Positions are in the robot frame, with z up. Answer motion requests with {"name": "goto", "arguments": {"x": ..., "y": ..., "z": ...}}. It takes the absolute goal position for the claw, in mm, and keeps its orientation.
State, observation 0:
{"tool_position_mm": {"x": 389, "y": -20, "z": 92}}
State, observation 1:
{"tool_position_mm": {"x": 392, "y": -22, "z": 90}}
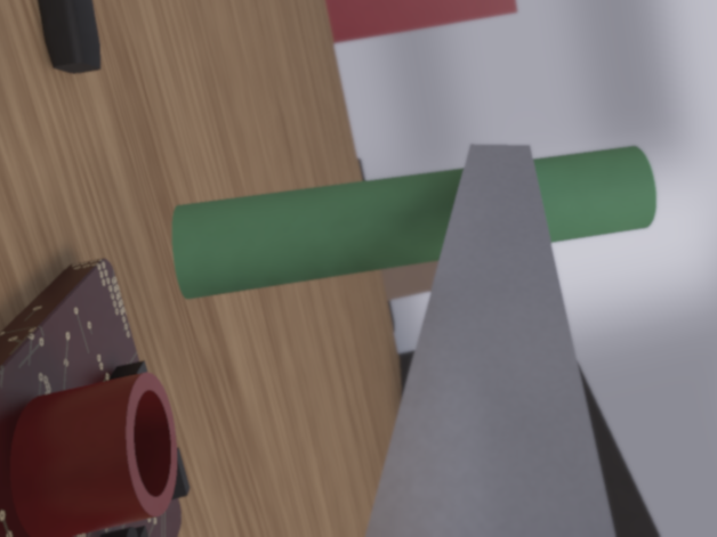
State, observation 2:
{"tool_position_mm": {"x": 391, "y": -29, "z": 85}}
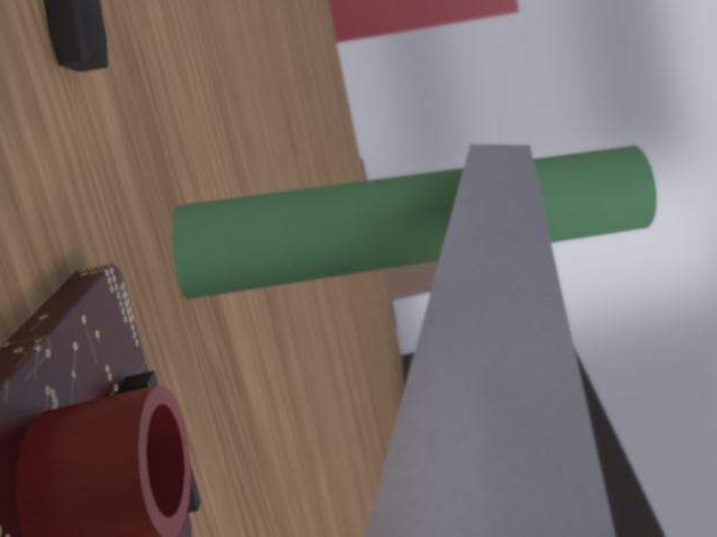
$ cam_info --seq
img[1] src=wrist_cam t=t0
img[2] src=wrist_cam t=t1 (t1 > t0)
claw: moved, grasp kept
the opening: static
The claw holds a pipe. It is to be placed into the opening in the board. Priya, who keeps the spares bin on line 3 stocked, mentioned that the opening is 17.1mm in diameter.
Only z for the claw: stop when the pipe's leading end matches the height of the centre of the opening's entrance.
{"name": "goto", "arguments": {"x": 391, "y": -29, "z": 78}}
